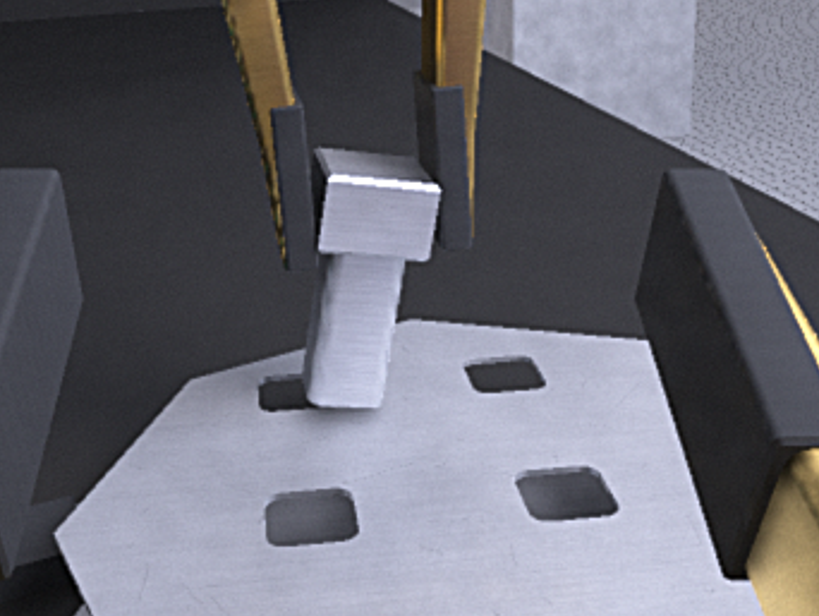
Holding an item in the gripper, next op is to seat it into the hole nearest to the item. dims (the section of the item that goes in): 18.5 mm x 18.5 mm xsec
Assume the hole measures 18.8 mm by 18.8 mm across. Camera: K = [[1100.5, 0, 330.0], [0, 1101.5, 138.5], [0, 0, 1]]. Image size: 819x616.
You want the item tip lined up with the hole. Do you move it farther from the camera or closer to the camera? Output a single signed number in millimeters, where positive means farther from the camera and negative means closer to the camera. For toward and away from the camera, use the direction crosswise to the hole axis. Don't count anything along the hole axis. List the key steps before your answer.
Tip at [340, 393], hole at [295, 391]
Gap along the axis ≈ 1.7 mm
Pushed straight in, it lands at [340, 399]
Its miss has a component of 10.5 px closer to the camera
Scale that way ≈ 1.95 px/mm
Offset = 10.5 / 1.95 = 5.4 mm
So: 5.4
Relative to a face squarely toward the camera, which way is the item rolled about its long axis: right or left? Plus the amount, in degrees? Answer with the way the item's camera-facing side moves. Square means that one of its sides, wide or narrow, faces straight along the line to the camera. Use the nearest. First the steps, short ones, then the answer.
Across its tip, its midline runs from [308, 390] to [372, 395]
Square to the camera, that would run from [308, 387] to [372, 398]
So it's rolled about 12° right
So: Right, 12 degrees
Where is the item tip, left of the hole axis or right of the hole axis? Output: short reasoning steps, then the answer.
Tip at [340, 393], hole at [295, 391]
Gap along the axis ≈ 1.7 mm
Pushed straight in, it lands at [340, 399]
Its miss has a component of 44.7 px right
Scale that way ≈ 3.99 px/mm
Offset = 44.7 / 3.99 = 11.2 mm
So: Right
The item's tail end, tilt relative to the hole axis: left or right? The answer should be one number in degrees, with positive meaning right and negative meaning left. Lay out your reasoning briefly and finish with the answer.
Tip at [340, 393]
50 mm back along its center line: [370, 201]
If it were straight, that would be at [331, 201]
The difference has a component of 38.9 px right
At about 4.22 px/mm, that's 38.9 / 4.22 = 9.2 mm
Its tail end leans asin(9.2 / 50) = 11° that way, so its tip points left
So: 11
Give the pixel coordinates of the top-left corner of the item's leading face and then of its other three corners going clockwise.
[304, 376], [366, 380], [377, 410], [312, 406]
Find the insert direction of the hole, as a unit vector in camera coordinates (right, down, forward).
[0.05, 0.96, 0.26]
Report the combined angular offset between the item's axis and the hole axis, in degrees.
11 degrees
